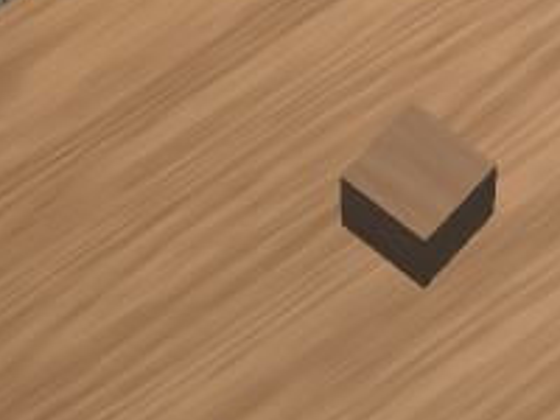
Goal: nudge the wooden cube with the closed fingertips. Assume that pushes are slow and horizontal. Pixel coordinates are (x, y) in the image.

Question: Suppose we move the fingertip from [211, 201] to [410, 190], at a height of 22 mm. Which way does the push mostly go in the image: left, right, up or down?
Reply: right

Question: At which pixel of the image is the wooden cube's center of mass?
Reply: [418, 194]

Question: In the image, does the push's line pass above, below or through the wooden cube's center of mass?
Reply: Through it

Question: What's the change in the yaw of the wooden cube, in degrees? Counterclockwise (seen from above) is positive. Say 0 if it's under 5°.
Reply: 0
